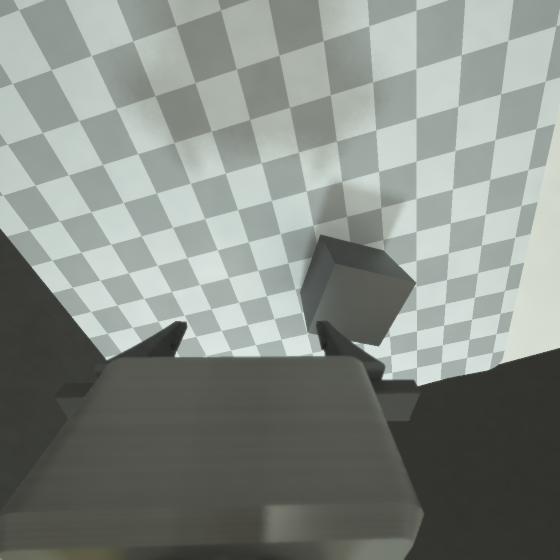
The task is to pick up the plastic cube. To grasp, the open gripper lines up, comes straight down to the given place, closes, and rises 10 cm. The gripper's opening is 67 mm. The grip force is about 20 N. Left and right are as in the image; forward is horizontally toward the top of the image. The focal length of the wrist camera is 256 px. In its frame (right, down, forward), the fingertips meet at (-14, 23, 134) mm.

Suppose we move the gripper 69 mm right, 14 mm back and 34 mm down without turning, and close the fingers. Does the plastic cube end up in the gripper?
Yes.
